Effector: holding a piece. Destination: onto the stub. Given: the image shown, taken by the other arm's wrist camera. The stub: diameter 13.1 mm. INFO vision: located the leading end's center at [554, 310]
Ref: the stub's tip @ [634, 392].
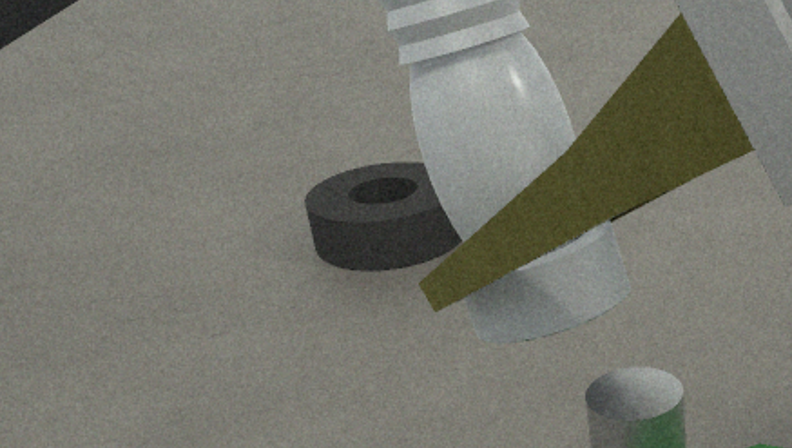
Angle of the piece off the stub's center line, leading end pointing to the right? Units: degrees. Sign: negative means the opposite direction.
12
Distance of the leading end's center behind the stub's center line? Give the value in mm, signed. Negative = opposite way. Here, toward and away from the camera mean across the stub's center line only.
11
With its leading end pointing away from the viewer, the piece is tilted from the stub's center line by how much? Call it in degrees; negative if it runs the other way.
-12
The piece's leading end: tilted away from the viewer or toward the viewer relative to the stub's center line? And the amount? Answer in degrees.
Toward, 12°
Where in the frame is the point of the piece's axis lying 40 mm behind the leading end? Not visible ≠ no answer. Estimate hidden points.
[456, 17]
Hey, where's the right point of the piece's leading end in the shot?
[630, 287]
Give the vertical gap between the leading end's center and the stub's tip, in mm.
8 mm
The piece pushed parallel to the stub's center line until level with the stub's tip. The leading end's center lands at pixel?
[559, 358]
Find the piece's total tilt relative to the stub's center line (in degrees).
17°
